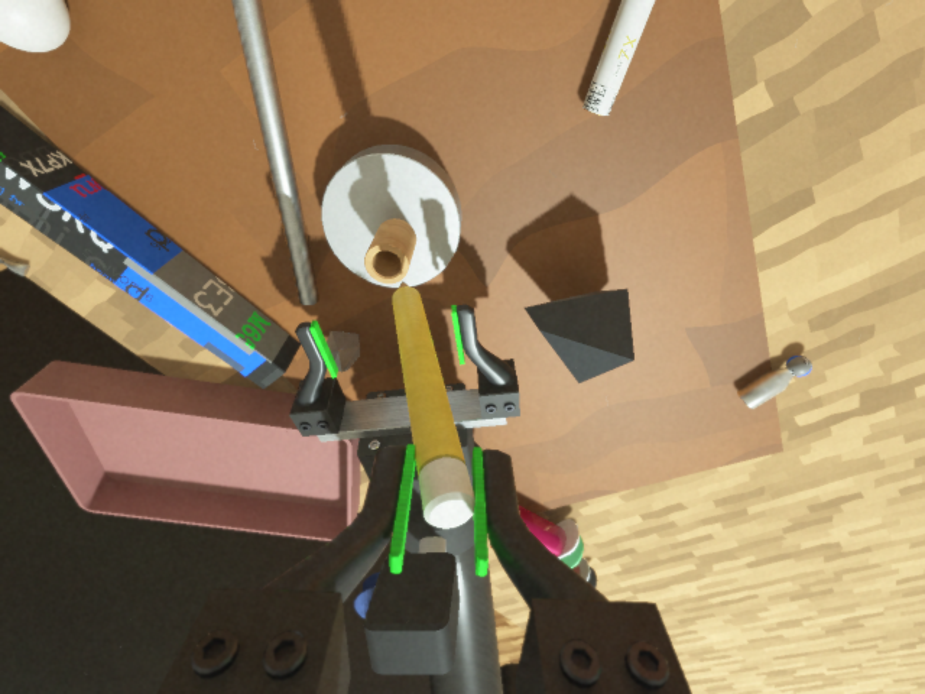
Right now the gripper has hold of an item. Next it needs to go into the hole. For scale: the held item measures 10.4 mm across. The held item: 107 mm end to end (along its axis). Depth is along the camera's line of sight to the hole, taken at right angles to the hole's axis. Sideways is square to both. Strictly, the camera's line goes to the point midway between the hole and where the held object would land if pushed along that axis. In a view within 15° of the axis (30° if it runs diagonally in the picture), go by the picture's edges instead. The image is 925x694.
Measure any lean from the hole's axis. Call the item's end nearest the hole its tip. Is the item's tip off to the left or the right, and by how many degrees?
The left, 11°
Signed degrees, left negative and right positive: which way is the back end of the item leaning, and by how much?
+11°
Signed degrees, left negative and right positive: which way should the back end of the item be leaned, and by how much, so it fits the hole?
-11°
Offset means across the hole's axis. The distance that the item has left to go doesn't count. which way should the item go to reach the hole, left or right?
left
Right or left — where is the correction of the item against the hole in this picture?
Left
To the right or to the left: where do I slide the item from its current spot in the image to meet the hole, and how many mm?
To the left, 8.2 mm
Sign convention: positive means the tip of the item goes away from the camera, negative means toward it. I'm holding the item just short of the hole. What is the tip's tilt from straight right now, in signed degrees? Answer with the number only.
9
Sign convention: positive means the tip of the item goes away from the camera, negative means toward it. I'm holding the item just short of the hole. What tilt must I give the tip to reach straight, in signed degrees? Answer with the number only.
-9
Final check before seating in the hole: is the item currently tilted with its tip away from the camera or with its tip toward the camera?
It is tilted with its tip 9° away from the camera.
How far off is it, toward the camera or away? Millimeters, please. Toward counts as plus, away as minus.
-2.9 mm
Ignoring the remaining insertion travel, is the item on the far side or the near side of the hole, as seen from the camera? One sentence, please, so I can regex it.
It is on the far side.
